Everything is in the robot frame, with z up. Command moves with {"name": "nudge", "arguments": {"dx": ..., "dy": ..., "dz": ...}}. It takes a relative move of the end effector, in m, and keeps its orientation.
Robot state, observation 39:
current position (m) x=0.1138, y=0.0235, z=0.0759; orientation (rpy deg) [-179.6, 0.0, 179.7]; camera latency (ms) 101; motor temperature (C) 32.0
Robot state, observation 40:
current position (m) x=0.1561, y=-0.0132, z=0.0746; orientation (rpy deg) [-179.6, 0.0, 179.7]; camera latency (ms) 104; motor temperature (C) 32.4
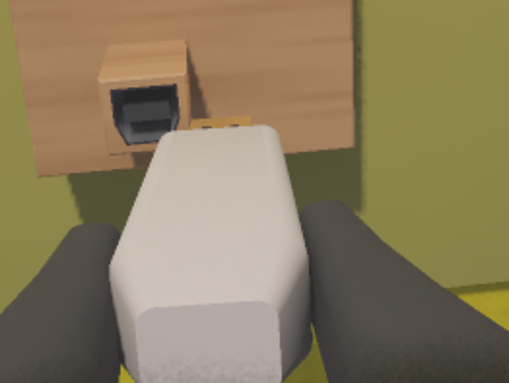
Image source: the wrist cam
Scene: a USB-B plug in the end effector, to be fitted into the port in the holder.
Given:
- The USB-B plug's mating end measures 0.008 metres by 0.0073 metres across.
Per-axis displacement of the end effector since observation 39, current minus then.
x=0.0423, y=-0.0367, z=-0.0013
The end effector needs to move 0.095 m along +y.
{"name": "nudge", "arguments": {"dx": 0.0000, "dy": 0.0950, "dz": 0.0000}}
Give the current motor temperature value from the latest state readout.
32.4 C
